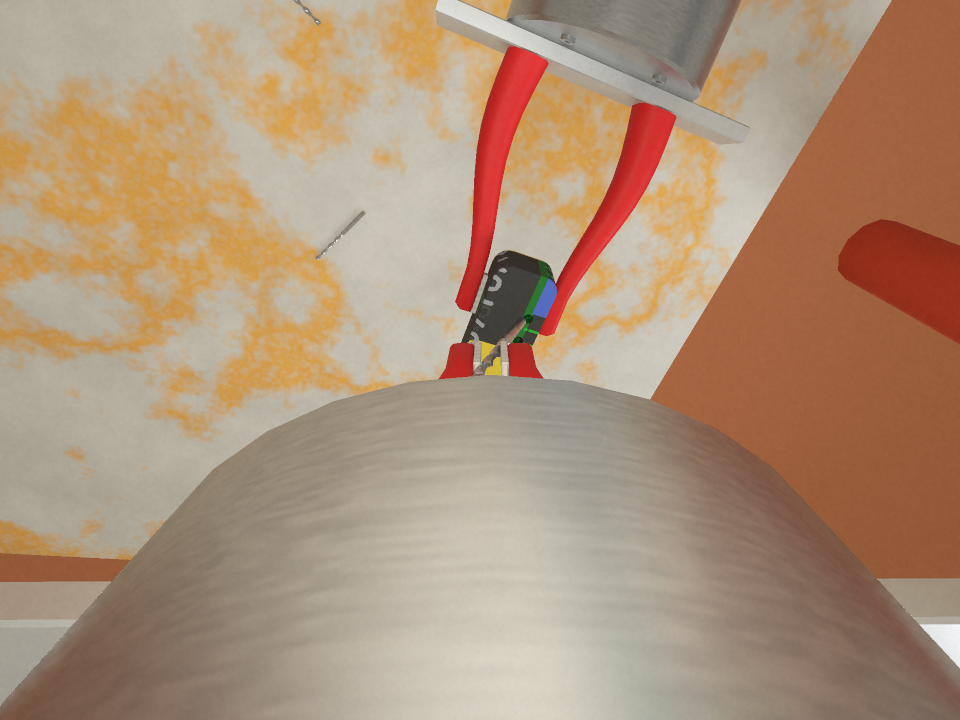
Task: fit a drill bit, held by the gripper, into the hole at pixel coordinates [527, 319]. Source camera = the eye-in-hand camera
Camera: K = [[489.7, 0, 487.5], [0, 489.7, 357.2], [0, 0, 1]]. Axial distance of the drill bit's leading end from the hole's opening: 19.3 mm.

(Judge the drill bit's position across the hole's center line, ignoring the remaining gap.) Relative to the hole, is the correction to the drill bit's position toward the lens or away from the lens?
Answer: Away from the lens
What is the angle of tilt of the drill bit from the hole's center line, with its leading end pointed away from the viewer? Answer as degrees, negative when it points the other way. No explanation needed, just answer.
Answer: 16
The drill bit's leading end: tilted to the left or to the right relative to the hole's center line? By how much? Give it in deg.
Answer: right, 13°
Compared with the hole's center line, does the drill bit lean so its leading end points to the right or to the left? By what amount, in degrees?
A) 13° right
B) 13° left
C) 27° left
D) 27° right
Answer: A
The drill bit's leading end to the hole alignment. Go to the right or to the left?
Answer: right
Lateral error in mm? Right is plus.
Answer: -2.5 mm
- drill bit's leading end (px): (521, 321)
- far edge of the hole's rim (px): (528, 323)
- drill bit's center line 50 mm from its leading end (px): (484, 367)
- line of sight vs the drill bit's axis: 19°
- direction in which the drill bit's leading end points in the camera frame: [0.27, -0.32, 0.91]
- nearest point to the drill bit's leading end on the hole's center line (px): (531, 344)
